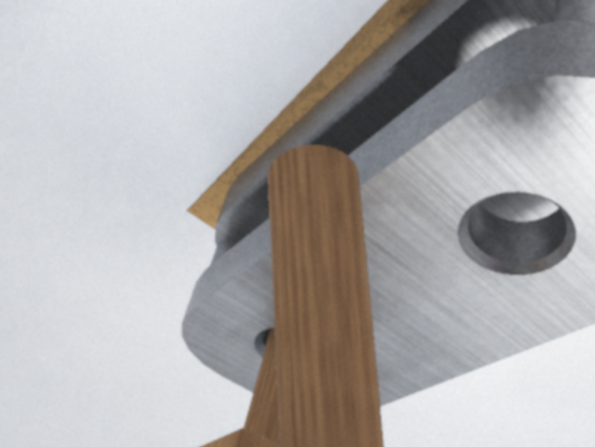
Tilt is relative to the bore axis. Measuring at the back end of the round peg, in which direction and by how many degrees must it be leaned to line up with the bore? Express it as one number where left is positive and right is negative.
+15°
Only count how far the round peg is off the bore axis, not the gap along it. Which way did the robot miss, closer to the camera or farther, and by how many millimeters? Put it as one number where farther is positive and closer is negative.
-3.9 mm
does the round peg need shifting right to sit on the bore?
yes
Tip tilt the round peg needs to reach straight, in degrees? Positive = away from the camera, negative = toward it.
+6°
